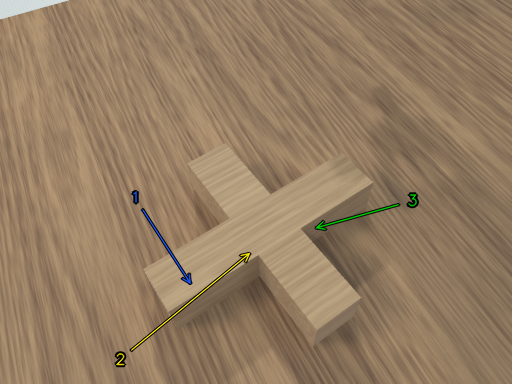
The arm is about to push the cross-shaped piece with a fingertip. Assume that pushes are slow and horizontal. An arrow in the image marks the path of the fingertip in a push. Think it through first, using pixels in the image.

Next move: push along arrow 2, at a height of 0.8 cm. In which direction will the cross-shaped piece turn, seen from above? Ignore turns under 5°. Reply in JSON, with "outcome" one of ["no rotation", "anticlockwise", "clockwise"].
Center of mass: (265, 235)
Path: (131, 350) to (249, 253)
The line of the push goes through the center of mass.
That leaves almost no lever to turn it.
Answer: {"outcome": "no rotation"}
